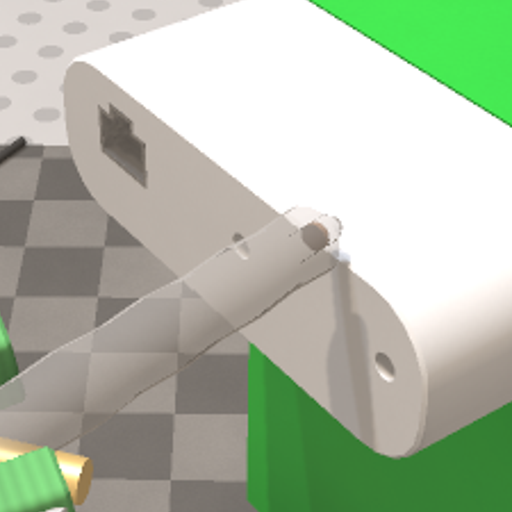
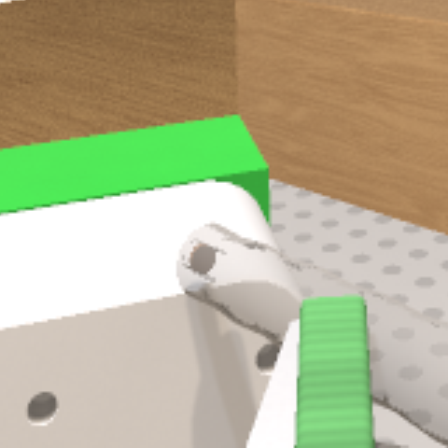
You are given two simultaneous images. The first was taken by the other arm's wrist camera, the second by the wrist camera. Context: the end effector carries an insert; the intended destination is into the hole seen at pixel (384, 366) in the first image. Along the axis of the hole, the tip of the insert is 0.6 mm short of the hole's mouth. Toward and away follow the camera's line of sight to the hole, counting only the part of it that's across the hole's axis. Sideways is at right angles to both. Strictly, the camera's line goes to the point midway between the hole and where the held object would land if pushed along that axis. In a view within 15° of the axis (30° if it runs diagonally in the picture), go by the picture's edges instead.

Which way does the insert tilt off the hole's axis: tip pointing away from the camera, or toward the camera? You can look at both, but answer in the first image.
Away

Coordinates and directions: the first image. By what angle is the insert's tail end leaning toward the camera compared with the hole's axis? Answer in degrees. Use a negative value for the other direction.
17

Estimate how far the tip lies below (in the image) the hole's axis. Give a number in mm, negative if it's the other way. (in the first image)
-19.2

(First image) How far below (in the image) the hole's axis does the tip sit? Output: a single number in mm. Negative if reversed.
-19.2

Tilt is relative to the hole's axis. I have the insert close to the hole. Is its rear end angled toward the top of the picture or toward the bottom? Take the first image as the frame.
Bottom

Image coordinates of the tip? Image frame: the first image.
(333, 225)

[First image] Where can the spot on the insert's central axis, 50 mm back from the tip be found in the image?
(65, 395)

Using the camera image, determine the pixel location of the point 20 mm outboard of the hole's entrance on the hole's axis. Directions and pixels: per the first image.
(260, 429)

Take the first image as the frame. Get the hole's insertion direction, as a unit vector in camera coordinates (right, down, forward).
[0.83, -0.36, 0.43]

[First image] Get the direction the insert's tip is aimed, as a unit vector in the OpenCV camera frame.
[0.62, -0.38, 0.68]

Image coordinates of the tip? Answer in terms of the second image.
(191, 253)

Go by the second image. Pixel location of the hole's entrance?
(269, 359)

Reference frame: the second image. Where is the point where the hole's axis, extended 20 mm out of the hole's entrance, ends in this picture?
(300, 441)

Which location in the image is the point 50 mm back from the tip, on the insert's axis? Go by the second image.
(381, 348)

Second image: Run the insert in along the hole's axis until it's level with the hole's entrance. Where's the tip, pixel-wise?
(190, 251)

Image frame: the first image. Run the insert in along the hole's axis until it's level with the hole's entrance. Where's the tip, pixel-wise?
(336, 223)

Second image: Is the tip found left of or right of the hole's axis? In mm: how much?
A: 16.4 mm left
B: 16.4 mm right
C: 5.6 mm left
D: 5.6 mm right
C
